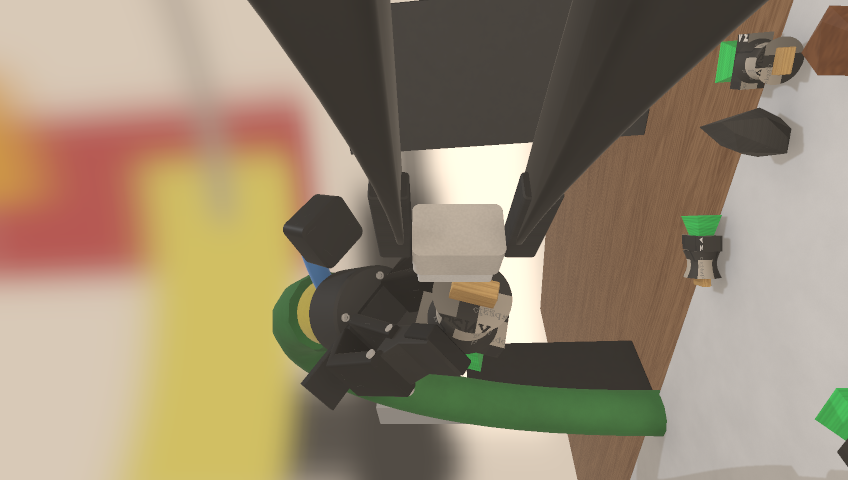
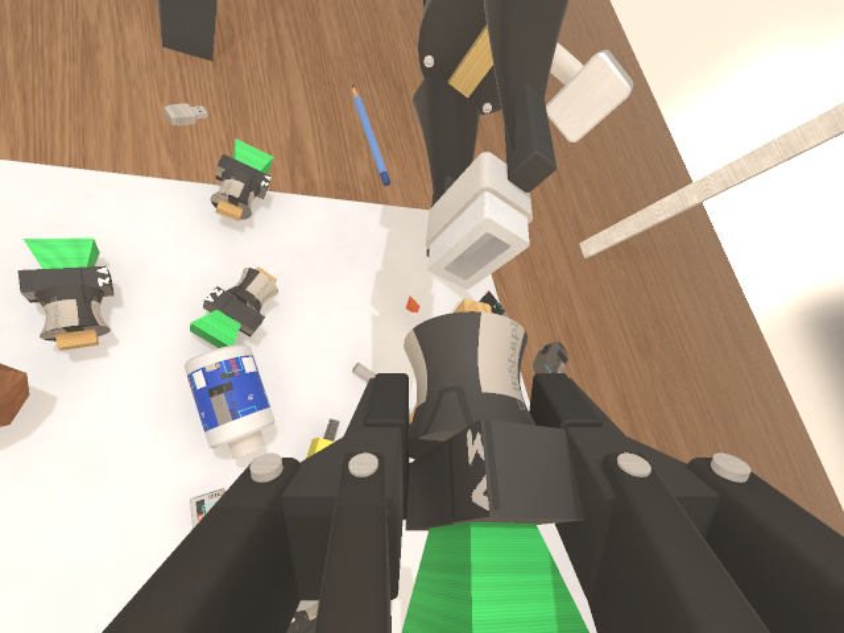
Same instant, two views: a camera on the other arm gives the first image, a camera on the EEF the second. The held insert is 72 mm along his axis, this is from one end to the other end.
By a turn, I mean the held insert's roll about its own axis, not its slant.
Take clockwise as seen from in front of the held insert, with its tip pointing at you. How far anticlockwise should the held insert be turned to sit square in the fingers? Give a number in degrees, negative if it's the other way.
-20.2
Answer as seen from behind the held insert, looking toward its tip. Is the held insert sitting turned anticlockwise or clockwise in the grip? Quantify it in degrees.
20.2 degrees clockwise
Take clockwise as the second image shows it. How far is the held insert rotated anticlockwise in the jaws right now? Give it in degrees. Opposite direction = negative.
-20.2
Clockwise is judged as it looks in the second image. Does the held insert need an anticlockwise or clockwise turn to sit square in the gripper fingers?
anticlockwise
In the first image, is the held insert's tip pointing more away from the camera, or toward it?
toward
